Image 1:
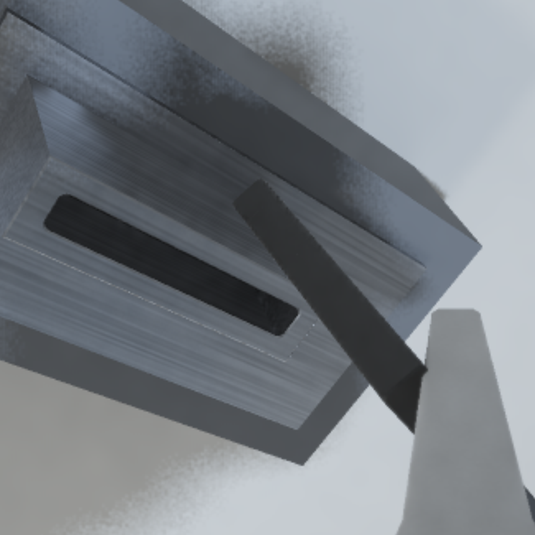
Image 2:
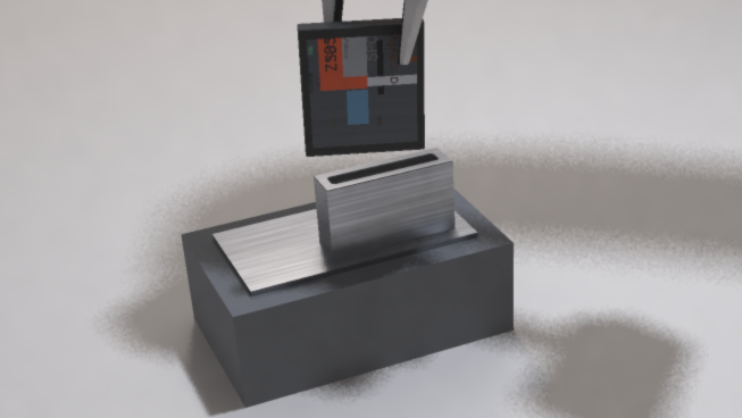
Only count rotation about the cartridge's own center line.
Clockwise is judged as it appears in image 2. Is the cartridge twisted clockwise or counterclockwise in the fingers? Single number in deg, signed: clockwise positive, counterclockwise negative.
-29
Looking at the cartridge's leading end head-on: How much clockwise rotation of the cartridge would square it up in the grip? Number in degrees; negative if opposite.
-29
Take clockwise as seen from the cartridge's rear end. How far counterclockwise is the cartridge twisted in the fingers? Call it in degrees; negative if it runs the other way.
29
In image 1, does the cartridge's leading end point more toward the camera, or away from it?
away
